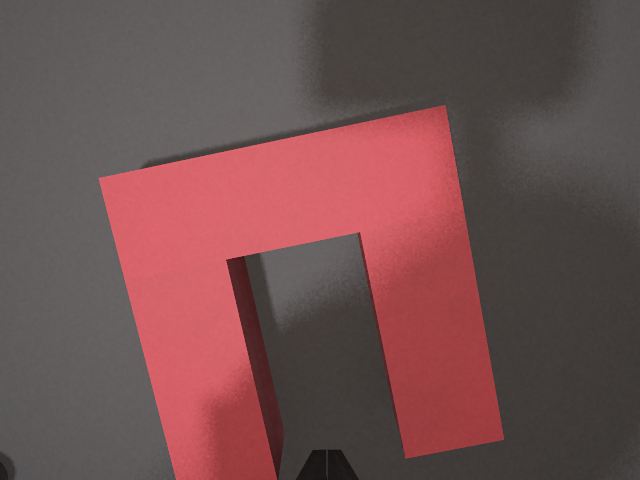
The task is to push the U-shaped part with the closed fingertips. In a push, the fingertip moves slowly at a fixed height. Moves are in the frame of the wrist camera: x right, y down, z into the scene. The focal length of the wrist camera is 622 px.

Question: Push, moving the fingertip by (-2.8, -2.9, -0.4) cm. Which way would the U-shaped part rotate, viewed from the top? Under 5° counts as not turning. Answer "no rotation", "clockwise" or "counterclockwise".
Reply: clockwise

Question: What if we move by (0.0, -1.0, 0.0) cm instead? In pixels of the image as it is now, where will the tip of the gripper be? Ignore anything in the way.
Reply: (327, 428)
